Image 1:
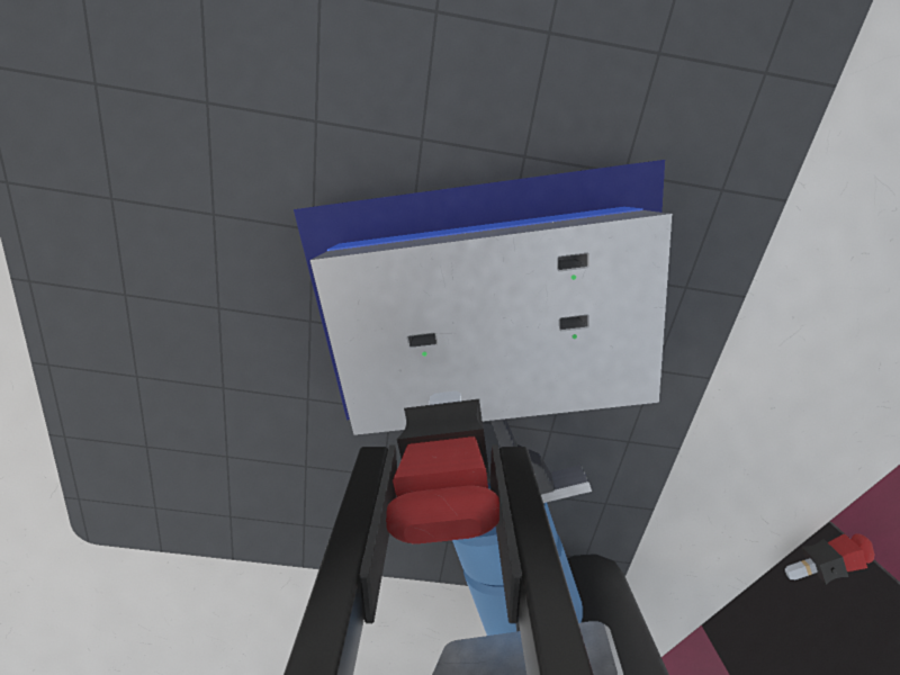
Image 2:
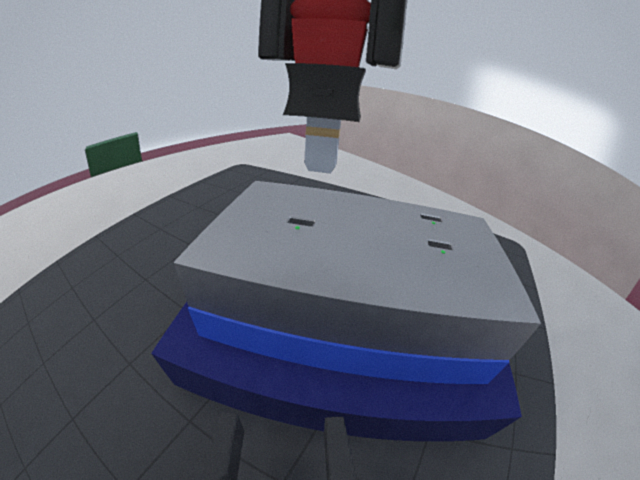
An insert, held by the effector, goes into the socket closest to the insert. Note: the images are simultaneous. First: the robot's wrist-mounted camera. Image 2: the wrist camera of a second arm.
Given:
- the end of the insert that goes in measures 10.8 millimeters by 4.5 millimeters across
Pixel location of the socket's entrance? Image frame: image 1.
x=422, y=340
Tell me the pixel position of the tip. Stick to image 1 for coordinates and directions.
x=446, y=396
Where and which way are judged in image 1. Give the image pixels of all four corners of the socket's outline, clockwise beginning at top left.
x=407, y=336, x=435, y=333, x=436, y=344, x=409, y=348
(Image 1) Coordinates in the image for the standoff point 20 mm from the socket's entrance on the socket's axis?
x=418, y=360
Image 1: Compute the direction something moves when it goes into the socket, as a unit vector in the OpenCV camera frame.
[0.00, -0.35, 0.93]
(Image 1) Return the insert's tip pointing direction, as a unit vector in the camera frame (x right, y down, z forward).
[0.00, -0.34, 0.94]
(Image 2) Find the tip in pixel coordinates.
x=320, y=170
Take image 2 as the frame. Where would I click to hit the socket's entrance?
x=301, y=221
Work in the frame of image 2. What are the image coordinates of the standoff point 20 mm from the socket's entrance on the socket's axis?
x=302, y=178
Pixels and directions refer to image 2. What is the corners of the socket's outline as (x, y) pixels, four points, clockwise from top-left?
x=290, y=216, x=314, y=220, x=312, y=226, x=286, y=222
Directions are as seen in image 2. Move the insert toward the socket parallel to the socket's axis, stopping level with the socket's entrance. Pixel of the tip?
x=315, y=238
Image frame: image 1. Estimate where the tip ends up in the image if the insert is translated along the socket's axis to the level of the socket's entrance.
x=446, y=363
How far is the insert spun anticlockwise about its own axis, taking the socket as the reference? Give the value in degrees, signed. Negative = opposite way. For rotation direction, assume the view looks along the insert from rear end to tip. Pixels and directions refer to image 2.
1
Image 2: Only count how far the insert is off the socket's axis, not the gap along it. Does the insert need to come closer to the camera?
No.
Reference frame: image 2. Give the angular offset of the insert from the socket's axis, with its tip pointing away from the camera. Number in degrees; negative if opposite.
-1
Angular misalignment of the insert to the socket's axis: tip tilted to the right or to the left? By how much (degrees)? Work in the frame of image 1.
0°
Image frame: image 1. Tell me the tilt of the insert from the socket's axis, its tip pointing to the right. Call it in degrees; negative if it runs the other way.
0
